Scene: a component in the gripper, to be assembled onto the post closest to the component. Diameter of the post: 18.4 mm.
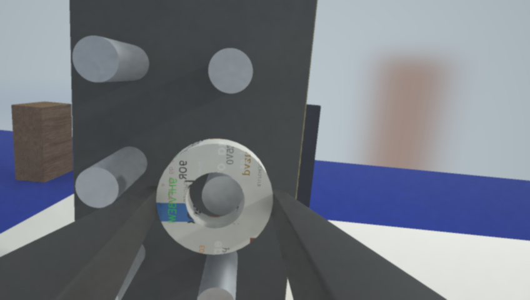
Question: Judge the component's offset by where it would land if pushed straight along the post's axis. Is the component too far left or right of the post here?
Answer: left
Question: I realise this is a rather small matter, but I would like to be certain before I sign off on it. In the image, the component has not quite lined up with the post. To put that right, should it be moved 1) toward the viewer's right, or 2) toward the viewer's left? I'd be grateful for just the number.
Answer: 1
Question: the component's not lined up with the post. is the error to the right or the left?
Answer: to the left
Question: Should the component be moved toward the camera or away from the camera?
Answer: away from the camera
